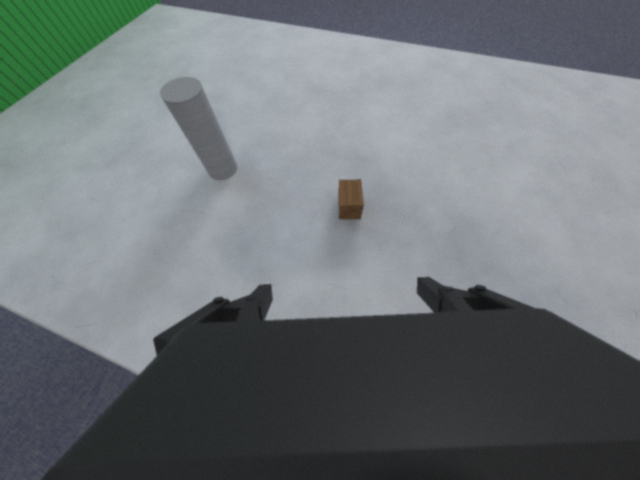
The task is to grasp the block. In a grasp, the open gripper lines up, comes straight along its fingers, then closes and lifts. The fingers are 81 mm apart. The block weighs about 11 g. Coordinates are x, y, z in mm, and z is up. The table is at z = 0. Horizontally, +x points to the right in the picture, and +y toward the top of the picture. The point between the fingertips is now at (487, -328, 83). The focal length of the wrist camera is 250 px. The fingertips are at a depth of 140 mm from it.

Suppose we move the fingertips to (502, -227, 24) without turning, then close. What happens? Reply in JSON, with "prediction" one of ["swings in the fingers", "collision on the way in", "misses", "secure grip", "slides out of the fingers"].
{"prediction": "secure grip"}

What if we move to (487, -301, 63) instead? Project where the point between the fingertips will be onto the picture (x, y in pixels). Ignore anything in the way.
(340, 257)

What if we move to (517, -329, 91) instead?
(403, 285)
